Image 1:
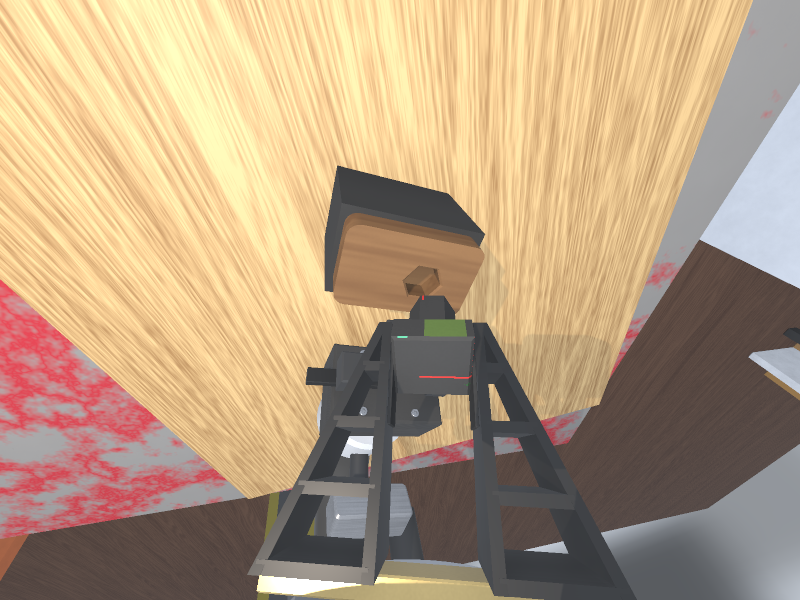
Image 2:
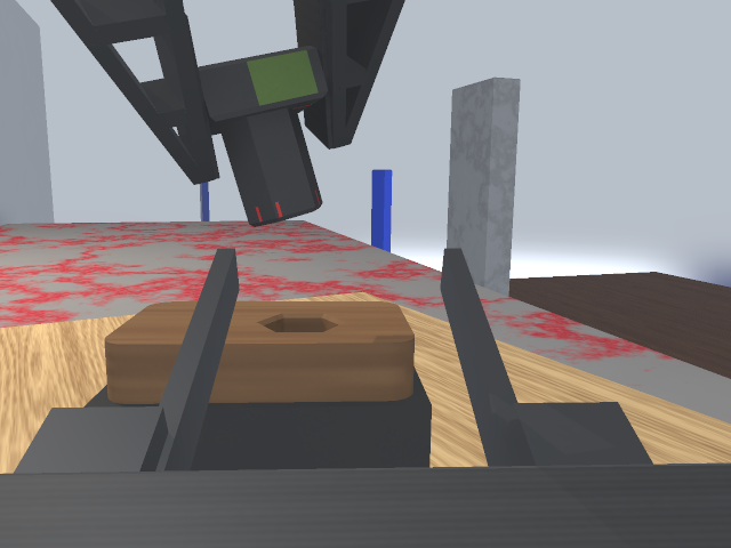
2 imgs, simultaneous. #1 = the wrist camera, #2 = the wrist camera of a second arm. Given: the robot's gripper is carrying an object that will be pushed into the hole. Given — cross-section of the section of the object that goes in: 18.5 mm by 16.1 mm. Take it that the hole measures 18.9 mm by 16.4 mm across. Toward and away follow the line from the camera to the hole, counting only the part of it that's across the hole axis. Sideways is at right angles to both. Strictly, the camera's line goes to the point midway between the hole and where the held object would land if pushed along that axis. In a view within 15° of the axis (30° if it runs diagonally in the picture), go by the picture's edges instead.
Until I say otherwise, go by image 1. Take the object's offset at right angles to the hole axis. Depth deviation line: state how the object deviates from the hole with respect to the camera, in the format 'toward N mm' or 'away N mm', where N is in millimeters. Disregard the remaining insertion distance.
toward 4 mm
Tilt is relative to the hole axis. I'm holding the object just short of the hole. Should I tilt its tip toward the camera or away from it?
Toward the camera.
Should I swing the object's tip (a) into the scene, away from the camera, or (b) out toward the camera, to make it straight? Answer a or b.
b
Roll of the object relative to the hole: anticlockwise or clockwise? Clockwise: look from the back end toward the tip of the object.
anticlockwise
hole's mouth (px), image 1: (423, 283)
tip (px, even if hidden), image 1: (432, 310)
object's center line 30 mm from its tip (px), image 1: (432, 360)
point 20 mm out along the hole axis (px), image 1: (434, 308)
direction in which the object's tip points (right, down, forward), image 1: [0.08, -0.54, 0.84]
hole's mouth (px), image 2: (301, 322)
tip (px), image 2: (288, 217)
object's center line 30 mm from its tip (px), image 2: (250, 88)
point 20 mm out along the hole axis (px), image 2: (300, 238)
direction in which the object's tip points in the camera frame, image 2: [0.26, 0.95, 0.18]
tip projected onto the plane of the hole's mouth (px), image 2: (288, 319)
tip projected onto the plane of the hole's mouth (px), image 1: (418, 278)
